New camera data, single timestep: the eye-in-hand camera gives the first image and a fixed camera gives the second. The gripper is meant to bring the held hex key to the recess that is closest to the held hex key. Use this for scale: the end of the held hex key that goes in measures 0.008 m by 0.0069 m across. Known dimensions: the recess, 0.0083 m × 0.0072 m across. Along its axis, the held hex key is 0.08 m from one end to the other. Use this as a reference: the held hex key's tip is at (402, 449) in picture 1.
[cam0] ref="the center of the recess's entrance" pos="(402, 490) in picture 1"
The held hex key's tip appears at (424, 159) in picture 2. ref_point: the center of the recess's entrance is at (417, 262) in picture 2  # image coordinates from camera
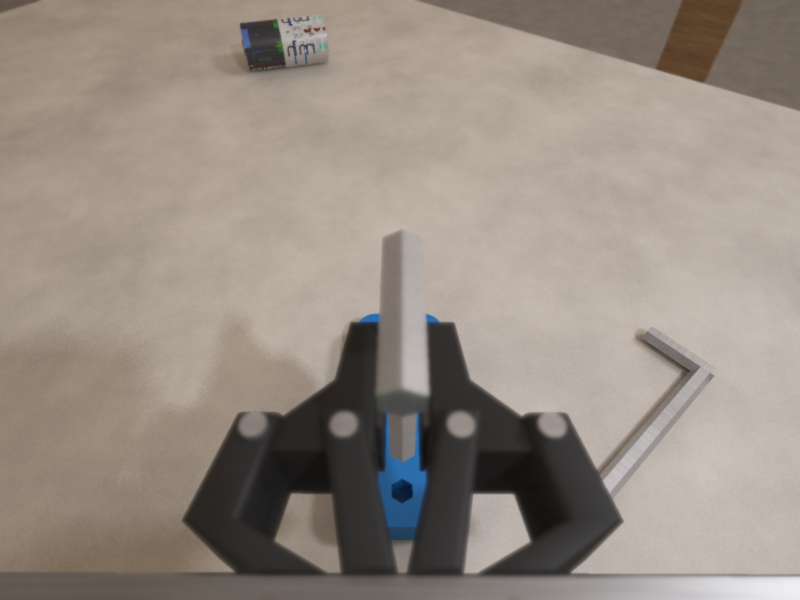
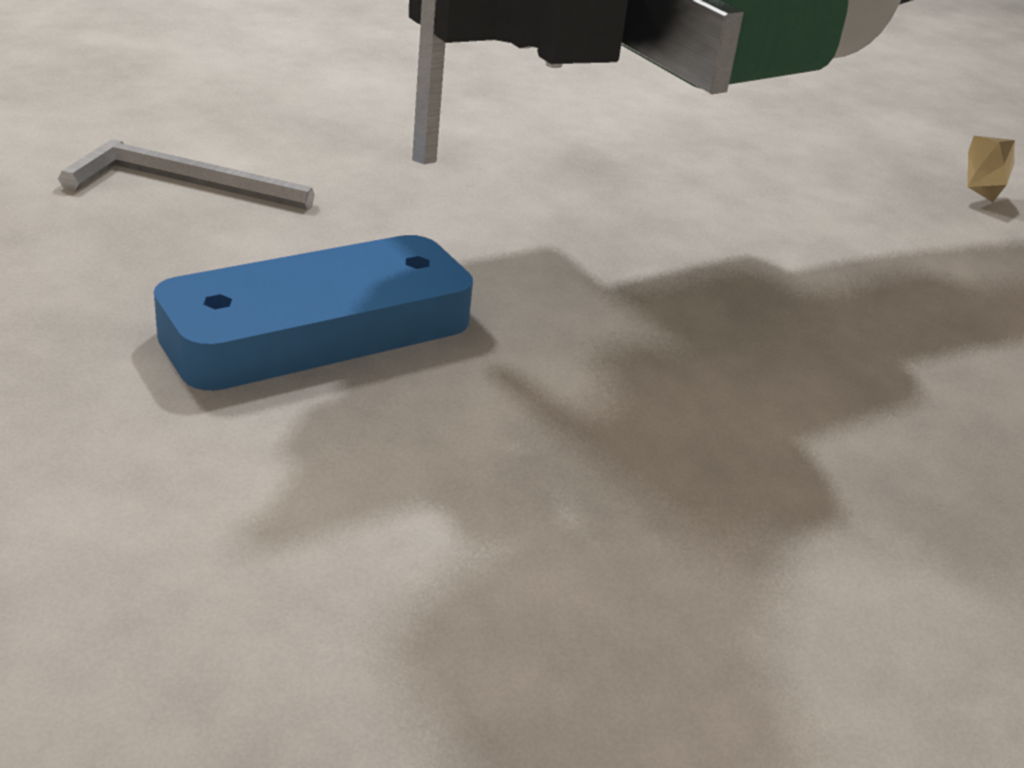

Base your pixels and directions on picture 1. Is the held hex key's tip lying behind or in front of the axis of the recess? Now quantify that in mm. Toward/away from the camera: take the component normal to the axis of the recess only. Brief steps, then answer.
Picture 1: lower end at (402, 449), recess at (402, 490)
Picture 2: lower end at (424, 159), recess at (417, 262)
Let g be the gap along the axis, d the offset away from picture 1's camera, and s the offset to the right in picture 1
s ≈ 0.1 mm
In picture 1 it looks 11.0 mm out along the axis: 0.33 g + 0.94 d = 11.0
In picture 2 it looks 28.9 mm out along the axis: 0.88 g - 0.24 d + 0.42 s = 28.9
Solving: g = 32.8 mm, d = 0.2 mm
So: Behind, 0.2 mm
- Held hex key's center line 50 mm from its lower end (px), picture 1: (402, 349)
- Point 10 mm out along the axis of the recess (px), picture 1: (402, 479)
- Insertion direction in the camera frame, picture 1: [0.00, 0.64, 0.77]
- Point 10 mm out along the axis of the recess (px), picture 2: (419, 232)
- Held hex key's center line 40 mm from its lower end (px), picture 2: (434, 17)
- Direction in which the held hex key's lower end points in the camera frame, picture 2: [-0.11, 0.82, 0.57]
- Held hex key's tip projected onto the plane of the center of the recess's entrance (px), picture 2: (417, 262)
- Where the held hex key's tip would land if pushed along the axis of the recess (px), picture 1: (402, 490)
